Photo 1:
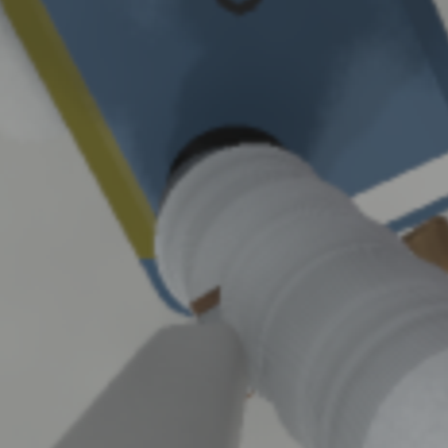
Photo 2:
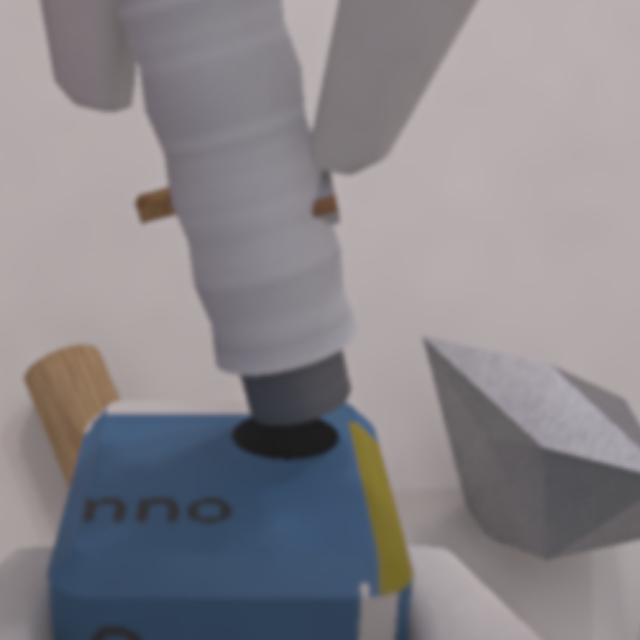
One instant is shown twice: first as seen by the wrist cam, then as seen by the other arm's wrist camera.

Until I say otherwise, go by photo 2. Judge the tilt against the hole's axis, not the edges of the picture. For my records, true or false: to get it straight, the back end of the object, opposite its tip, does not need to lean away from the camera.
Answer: True

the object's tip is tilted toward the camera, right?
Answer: yes

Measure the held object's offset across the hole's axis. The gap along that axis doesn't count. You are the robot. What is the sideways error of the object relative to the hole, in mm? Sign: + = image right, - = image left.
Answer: +1.4 mm

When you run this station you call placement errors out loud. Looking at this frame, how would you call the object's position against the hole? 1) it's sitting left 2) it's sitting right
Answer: 2

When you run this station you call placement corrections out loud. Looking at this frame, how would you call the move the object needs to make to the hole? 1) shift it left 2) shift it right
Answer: 1

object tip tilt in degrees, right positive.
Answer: 15

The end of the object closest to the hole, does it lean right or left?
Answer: It leans right.

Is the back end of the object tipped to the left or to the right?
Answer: left
